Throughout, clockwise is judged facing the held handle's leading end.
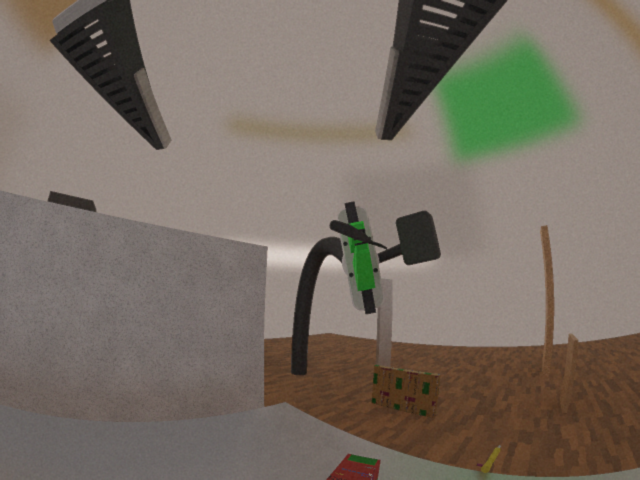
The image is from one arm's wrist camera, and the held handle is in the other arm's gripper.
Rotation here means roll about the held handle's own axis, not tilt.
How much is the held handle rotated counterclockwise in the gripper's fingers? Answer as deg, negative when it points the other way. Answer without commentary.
-31
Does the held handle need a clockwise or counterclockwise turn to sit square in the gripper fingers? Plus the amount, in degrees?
counterclockwise, 31°
